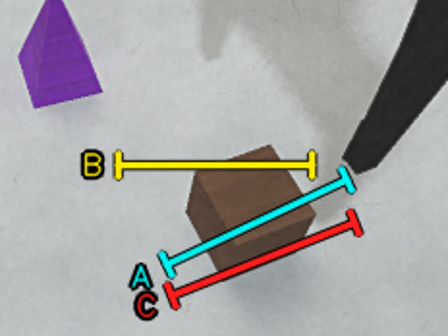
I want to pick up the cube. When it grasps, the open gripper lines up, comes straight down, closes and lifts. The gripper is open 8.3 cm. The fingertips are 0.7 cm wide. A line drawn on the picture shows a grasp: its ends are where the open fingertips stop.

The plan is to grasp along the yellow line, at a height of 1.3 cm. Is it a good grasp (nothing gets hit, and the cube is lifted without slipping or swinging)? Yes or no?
No
